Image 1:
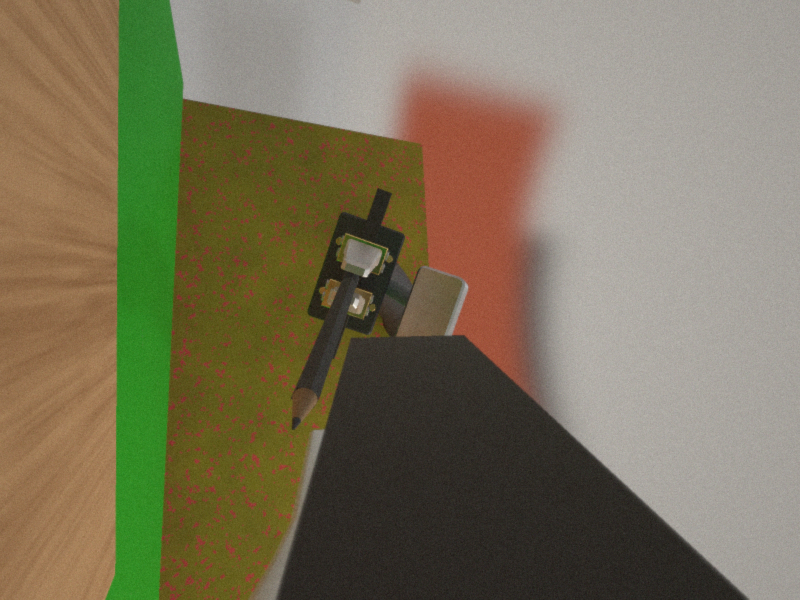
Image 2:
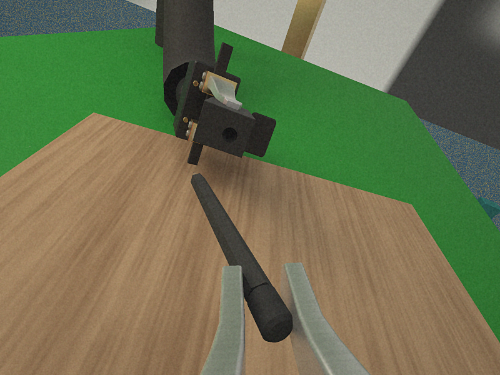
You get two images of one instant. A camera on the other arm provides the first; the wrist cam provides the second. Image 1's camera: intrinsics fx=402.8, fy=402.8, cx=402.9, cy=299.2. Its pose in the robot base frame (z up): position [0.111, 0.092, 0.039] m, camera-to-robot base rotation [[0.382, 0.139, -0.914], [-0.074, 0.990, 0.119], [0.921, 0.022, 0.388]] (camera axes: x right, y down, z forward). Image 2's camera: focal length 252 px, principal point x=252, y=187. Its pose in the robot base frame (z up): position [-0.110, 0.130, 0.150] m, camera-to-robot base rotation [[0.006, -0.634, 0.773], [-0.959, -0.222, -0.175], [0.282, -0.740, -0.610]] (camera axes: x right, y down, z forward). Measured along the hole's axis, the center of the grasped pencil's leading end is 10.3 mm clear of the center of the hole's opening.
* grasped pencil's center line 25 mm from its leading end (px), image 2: x=202, y=187
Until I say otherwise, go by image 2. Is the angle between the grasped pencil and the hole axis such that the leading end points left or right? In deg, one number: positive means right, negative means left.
-17.3
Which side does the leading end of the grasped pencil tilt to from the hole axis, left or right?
left
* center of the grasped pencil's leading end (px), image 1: x=293, y=428
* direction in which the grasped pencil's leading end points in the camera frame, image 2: [-0.37, -0.36, 0.86]
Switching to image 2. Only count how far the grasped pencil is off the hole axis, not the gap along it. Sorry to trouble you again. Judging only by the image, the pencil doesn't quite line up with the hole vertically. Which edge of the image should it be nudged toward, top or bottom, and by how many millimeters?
Top, 20.5 mm
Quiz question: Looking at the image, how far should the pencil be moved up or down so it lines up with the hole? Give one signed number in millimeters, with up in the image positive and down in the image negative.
+20.5 mm
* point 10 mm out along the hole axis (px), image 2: x=229, y=138
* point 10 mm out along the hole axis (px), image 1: x=399, y=374
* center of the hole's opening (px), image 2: x=229, y=135
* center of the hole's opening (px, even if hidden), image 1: x=401, y=387
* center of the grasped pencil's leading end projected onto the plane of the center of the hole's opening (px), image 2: x=196, y=167
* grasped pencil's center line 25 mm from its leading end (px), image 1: x=314, y=373
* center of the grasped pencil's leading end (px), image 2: x=193, y=172
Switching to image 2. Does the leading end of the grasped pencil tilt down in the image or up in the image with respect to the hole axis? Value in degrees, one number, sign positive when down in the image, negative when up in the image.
-1.4
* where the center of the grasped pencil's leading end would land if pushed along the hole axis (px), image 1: x=284, y=448
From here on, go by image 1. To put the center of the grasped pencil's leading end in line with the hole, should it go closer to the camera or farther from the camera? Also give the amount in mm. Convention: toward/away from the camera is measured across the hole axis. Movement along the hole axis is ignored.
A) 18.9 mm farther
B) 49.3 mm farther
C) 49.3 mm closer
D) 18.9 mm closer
D
